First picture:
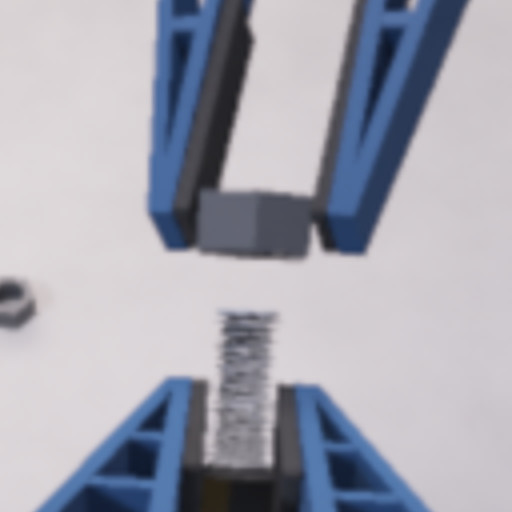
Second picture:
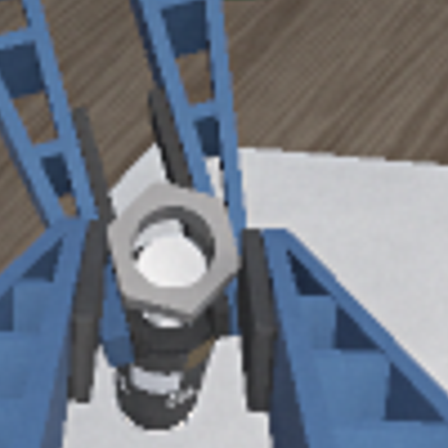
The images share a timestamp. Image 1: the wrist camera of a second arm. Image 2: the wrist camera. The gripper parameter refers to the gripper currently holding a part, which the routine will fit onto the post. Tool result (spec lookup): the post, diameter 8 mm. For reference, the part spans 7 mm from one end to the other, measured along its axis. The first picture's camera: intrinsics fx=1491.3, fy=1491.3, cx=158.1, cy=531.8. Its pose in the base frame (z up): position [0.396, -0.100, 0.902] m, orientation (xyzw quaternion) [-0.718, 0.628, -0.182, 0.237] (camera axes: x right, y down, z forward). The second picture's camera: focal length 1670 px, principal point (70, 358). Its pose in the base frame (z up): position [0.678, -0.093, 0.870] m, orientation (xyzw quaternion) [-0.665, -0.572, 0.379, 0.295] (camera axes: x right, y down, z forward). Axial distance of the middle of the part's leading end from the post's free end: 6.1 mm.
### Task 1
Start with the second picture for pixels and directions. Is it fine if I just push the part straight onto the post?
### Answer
Yes. It's lined up and straight, so guide it straight on.
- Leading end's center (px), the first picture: (252, 256)
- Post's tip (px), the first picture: (248, 309)
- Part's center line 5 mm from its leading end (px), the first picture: (255, 212)
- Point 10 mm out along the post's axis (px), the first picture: (253, 222)
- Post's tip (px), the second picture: (171, 267)
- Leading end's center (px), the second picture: (171, 259)
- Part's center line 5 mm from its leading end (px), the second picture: (172, 250)
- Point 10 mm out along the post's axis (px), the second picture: (173, 249)
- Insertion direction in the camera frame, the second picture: [0.04, 0.14, 0.99]
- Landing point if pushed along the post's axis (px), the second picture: (170, 270)
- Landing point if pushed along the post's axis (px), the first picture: (249, 310)
